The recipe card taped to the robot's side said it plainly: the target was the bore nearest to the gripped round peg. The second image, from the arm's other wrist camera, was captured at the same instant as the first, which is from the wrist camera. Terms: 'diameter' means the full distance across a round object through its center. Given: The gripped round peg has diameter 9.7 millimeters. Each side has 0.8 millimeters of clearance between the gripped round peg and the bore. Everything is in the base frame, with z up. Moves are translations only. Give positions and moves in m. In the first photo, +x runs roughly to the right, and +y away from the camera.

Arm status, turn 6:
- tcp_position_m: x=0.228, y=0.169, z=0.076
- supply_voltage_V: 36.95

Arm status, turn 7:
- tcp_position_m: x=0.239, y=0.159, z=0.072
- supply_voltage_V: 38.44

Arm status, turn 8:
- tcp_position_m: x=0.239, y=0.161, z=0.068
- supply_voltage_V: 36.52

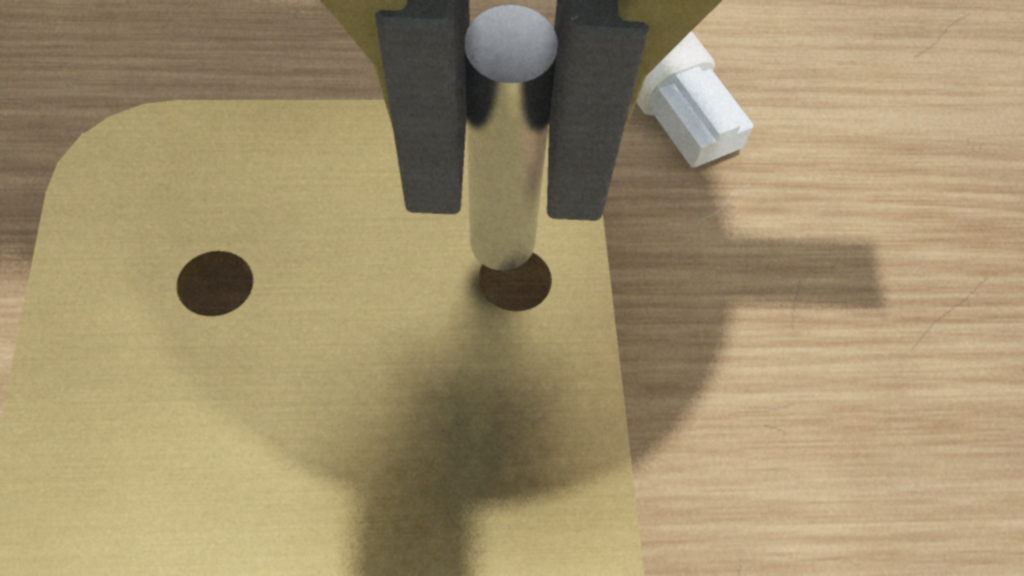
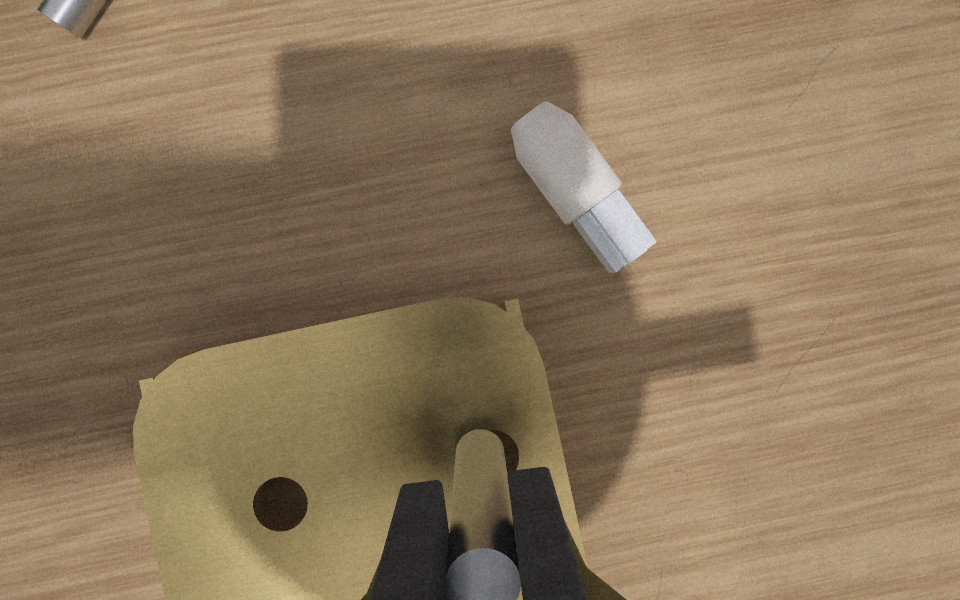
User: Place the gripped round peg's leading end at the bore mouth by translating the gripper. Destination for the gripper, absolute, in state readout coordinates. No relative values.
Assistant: x=0.242, y=0.158, z=0.061

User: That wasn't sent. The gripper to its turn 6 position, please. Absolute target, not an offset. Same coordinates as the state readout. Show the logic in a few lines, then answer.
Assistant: Now at x=0.239, y=0.161, z=0.068
Move by x=-0.011, y=0.008, z=0.008
x: 0.239 - 0.011 = 0.228
y: 0.161 + 0.008 = 0.169
z: 0.068 + 0.008 = 0.076
Answer: x=0.228, y=0.169, z=0.076
